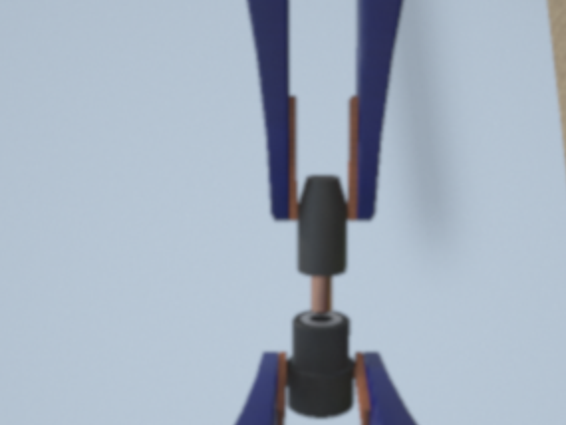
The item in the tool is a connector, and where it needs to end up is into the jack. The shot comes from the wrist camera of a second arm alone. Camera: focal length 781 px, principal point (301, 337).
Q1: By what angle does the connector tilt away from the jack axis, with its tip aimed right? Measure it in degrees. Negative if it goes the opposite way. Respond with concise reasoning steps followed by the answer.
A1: Tip at (321, 311)
30 mm back along its center line: (322, 193)
If it were straight, that would be at (322, 193)
The difference has a component of 0.2 px left
At about 4.18 px/mm, that's 0.2 / 4.18 = 0.0 mm
Its back end leans asin(0.0 / 30) = 0° that way
=> 0
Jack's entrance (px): (321, 318)
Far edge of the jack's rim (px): (321, 314)
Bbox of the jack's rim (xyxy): [309, 314, 333, 322]
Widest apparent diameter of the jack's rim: 25 px
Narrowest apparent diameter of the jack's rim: 8 px
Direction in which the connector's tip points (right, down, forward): [0.00, 0.93, 0.36]
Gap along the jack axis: 1.9 mm
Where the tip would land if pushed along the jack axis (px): (321, 318)
